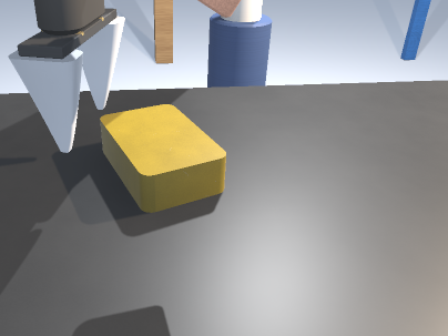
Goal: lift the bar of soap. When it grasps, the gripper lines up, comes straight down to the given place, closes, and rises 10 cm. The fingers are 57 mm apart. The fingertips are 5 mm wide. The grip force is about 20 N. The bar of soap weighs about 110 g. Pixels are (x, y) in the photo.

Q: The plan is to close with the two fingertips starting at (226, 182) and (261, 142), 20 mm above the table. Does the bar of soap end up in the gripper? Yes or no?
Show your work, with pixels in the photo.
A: Way in: clear.
Between the pads: nothing. They close 7 mm to the side of it.
Answer: No
